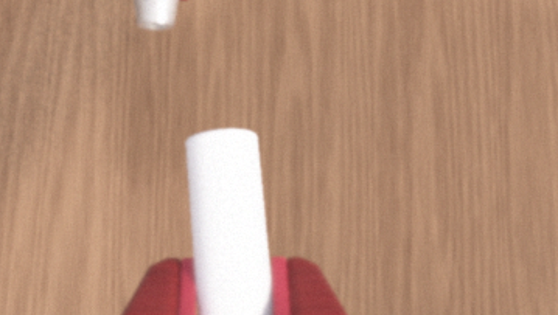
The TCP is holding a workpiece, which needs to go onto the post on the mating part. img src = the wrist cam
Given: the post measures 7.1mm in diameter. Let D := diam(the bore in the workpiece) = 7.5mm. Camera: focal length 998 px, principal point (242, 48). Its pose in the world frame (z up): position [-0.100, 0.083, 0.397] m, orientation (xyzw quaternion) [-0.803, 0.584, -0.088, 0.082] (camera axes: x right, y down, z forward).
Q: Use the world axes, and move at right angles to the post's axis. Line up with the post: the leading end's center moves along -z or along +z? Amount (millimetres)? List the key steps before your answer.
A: Move right ≈ -9.8 mm, along [0.31, -0.95, -0.01]
Move farther from the camera ≈ 0.4 mm, along [0.03, 0.02, -1.00]
z: -9.8 × -0.01 + 0.4 × -1.0 = -0.3 mm
Final answer: 0.3 mm -z
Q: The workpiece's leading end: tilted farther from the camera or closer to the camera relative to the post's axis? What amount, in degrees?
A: 7° farther
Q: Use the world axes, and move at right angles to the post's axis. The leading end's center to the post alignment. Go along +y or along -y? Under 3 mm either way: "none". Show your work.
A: Move right ≈ -9.8 mm, along [0.31, -0.95, -0.01]
Move farther from the camera ≈ 0.4 mm, along [0.03, 0.02, -1.00]
y: -9.8 × -0.95 + 0.4 × 0.02 = 9.3 mm
Final answer: +y
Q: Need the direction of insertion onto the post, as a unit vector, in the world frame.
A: [0.95, 0.31, 0.03]
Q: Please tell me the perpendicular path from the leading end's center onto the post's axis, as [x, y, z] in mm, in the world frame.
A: [-3.0, 9.4, -0.3]
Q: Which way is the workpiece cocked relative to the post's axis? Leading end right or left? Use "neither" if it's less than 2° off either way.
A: left
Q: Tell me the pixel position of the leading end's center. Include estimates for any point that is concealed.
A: (221, 137)
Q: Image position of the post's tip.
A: (155, 26)
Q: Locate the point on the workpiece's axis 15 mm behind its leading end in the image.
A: (229, 239)
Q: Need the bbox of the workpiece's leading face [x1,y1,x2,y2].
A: [185, 128, 256, 146]
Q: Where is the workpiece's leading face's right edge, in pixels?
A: (256, 135)
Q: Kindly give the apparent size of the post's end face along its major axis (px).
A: 37
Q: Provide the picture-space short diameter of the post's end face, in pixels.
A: 8
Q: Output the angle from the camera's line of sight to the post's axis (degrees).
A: 77
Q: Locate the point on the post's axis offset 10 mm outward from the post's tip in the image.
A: (154, 91)
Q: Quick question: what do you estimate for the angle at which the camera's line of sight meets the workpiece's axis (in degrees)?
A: 76
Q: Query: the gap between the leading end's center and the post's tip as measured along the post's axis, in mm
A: 16.9
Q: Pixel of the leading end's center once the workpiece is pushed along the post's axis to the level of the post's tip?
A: (221, 25)
